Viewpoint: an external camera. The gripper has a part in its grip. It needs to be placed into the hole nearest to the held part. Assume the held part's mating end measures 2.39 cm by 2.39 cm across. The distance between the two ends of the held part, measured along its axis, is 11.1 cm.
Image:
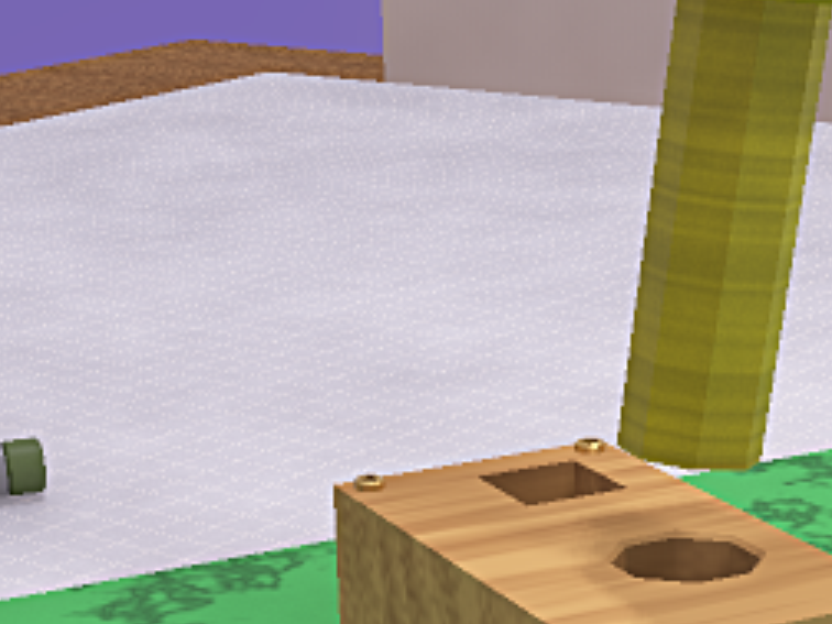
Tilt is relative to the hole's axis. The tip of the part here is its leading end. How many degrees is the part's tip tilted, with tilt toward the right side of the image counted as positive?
-7°
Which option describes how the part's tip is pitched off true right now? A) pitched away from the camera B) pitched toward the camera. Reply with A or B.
B
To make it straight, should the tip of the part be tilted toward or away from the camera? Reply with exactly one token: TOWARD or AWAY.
AWAY
